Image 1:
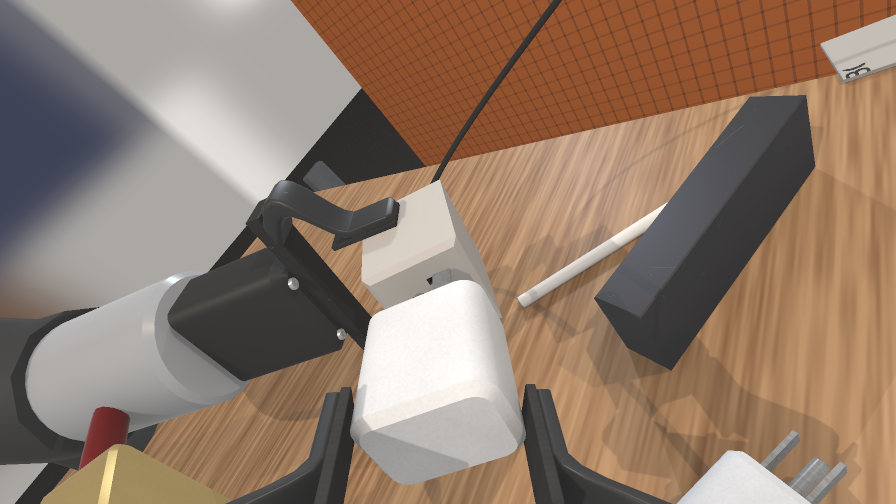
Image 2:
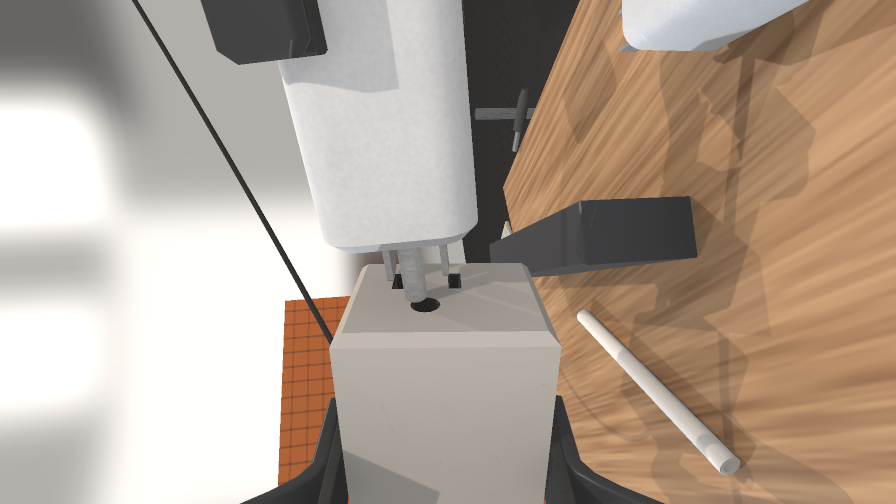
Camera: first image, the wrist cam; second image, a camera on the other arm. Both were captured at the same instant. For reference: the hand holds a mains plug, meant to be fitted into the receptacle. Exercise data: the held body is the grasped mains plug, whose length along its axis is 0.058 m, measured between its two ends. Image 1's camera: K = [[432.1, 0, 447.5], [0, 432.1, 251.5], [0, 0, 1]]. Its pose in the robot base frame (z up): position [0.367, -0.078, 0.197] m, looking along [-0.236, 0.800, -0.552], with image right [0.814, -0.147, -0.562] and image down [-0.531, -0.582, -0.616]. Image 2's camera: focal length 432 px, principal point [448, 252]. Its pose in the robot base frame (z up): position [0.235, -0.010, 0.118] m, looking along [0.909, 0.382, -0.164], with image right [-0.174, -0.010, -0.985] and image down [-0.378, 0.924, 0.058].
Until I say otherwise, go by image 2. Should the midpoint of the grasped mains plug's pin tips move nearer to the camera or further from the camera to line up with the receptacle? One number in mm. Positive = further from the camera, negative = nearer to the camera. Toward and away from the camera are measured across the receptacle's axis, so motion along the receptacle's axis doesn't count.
-2
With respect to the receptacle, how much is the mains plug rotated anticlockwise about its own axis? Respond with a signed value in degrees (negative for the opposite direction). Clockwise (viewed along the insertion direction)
0
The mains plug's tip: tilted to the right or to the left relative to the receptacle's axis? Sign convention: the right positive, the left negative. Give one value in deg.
6
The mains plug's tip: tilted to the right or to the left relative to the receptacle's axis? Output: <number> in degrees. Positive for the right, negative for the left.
6
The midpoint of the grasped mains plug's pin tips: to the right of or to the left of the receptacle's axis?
left
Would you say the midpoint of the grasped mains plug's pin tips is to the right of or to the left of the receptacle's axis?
left
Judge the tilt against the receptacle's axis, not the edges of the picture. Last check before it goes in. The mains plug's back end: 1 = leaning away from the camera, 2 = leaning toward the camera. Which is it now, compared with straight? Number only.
2
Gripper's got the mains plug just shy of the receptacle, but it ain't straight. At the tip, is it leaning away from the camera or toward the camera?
Away
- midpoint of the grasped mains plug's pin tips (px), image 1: [436, 291]
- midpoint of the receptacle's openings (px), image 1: [433, 295]
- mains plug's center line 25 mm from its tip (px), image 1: [437, 342]
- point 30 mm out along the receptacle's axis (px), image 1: [444, 363]
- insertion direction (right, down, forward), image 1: [-0.14, -0.57, 0.81]
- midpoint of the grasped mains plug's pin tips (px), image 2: [418, 283]
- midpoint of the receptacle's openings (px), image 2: [426, 291]
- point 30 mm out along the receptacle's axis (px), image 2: [422, 154]
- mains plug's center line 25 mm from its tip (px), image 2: [401, 176]
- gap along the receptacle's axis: 1 mm
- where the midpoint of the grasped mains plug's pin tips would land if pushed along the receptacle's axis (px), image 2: [418, 287]
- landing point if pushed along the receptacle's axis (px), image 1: [436, 289]
